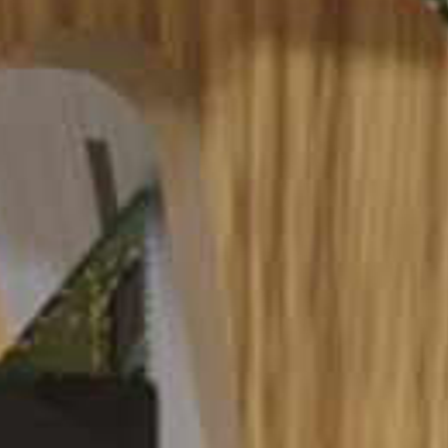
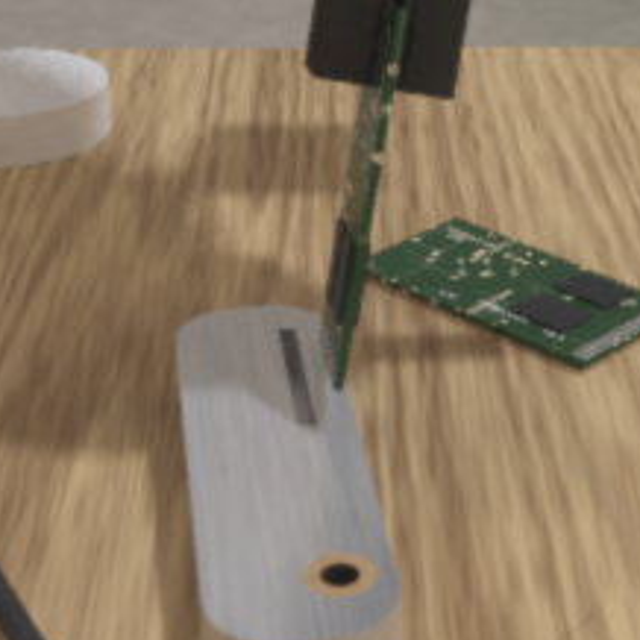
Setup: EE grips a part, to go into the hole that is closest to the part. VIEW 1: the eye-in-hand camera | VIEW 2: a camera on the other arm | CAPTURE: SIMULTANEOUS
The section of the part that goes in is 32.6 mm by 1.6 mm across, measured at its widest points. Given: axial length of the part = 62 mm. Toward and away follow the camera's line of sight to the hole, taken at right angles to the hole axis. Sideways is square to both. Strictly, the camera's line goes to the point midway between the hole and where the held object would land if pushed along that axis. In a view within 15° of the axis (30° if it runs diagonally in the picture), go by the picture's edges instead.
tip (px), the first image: (147, 308)
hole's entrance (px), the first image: (116, 255)
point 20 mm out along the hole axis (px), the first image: (49, 341)
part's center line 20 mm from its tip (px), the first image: (110, 369)
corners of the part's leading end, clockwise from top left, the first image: (139, 187), (151, 187), (155, 422), (143, 421)
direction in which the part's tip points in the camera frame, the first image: [0.09, -0.08, 0.99]
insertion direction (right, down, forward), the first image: [0.28, -0.32, 0.91]
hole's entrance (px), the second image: (296, 374)
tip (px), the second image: (330, 365)
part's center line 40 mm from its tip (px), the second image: (369, 133)
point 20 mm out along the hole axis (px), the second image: (293, 270)
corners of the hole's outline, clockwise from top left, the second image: (277, 329), (295, 328), (317, 425), (297, 426)
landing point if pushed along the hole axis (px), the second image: (330, 386)
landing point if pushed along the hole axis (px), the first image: (159, 291)
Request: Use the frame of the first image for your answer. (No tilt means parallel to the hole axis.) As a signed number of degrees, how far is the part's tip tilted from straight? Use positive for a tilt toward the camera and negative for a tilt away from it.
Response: -17.9°
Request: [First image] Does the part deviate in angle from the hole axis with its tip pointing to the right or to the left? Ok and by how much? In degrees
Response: left, 1.1 deg
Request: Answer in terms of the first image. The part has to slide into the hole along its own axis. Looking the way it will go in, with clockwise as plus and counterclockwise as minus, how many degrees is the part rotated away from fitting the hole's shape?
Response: +3.7°
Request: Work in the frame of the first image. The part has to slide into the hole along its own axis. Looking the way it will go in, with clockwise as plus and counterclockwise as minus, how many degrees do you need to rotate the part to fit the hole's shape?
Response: -3.7°
